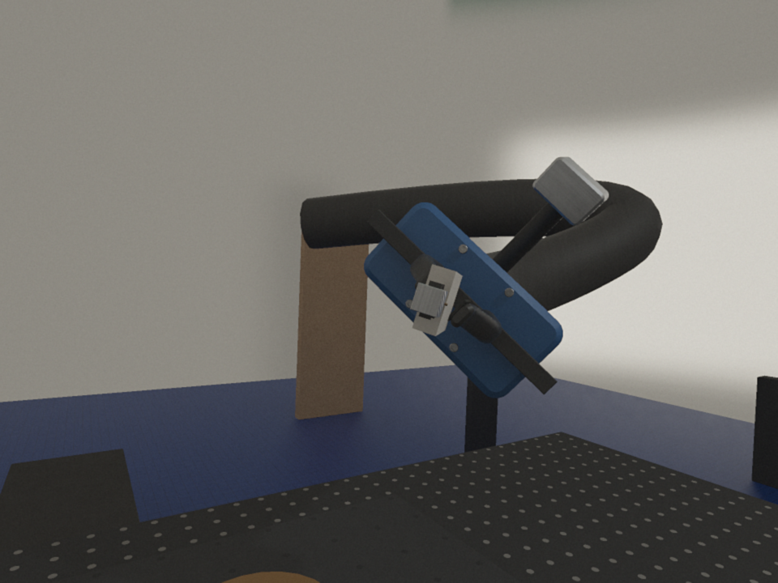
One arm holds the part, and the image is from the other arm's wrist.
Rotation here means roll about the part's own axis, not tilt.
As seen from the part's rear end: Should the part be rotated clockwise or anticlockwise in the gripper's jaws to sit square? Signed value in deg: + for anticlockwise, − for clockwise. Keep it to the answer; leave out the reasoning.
27

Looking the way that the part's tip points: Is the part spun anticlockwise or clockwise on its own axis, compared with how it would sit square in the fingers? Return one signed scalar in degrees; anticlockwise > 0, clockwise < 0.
-27
